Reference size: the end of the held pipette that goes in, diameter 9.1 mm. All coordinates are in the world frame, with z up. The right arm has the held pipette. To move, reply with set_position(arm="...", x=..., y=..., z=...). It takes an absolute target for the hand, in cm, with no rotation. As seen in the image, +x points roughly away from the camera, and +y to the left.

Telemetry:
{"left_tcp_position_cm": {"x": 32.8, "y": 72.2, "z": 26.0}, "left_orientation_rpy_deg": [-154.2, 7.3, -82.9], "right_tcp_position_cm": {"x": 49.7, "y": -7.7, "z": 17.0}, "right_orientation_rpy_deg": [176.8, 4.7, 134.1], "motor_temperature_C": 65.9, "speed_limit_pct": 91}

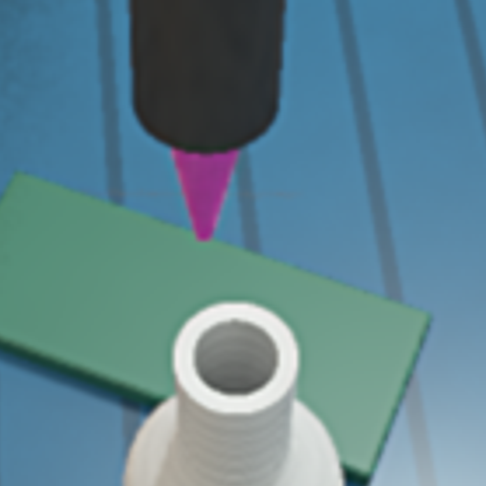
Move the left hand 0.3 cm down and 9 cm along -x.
set_position(arm="left", x=23.8, y=72.2, z=25.7)
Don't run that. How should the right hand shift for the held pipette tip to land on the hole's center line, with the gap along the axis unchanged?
set_position(arm="right", x=49.9, y=-8.1, z=17.0)
